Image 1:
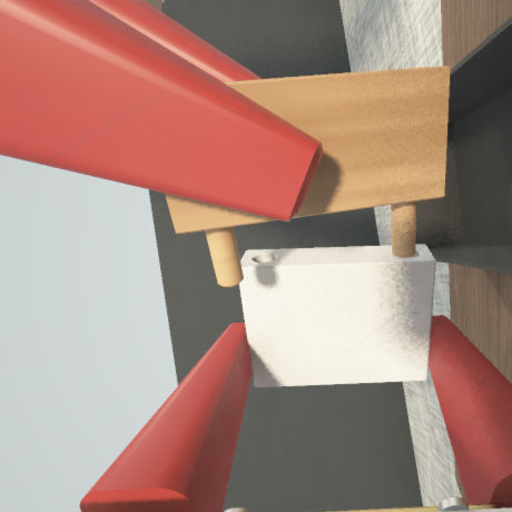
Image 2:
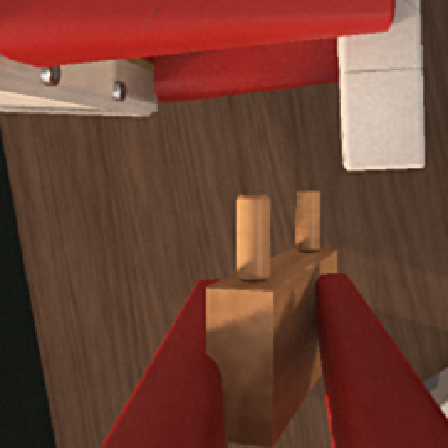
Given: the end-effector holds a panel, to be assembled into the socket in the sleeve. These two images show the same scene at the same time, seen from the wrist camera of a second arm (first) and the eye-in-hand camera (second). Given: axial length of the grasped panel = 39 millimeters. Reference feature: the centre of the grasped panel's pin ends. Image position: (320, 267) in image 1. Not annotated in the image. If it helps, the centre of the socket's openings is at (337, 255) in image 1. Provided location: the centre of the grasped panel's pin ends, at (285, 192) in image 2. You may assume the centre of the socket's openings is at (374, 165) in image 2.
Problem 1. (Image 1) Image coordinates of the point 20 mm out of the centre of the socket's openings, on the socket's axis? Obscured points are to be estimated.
(334, 182)
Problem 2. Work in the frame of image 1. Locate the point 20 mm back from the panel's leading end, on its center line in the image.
(311, 180)
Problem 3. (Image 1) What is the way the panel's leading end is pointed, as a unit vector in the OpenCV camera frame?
[0.07, 0.90, 0.44]
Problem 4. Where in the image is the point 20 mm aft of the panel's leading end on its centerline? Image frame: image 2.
(285, 291)
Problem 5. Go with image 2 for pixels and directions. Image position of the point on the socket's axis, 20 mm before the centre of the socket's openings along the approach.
(378, 262)
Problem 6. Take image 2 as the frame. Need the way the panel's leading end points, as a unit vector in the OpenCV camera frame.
[0.00, -1.00, -0.02]
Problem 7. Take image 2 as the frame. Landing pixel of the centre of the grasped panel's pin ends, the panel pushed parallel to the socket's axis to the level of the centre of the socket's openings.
(284, 169)
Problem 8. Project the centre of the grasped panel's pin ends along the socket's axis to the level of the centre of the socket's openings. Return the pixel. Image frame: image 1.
(321, 285)
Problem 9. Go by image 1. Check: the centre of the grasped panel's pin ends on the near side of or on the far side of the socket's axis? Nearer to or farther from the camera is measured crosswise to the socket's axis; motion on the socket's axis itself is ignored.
near side
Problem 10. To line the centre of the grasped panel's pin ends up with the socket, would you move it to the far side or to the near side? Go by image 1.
far side
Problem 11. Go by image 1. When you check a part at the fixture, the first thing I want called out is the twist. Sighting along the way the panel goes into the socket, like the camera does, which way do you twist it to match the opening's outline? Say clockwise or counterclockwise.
clockwise
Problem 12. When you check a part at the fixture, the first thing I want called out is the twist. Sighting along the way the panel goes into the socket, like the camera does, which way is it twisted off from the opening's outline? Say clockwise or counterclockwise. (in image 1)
counterclockwise
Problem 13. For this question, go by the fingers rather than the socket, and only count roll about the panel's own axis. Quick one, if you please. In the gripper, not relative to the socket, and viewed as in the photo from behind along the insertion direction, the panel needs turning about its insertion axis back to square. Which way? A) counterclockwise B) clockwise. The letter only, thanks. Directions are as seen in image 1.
B
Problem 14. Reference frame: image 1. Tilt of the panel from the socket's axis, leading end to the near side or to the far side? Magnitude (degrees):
2 deg to the far side
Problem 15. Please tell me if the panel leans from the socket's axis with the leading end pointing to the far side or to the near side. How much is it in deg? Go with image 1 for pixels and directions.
2 deg to the far side
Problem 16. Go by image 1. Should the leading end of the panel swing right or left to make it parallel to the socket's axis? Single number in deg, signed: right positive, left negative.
-3
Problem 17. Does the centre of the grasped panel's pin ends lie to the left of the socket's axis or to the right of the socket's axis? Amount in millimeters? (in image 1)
4 mm left
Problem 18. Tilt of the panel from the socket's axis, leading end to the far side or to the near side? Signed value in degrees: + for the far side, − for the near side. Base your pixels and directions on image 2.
3
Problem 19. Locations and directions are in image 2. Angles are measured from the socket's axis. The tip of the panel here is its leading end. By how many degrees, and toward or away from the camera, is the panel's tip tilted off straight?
3 degrees, away from the camera.
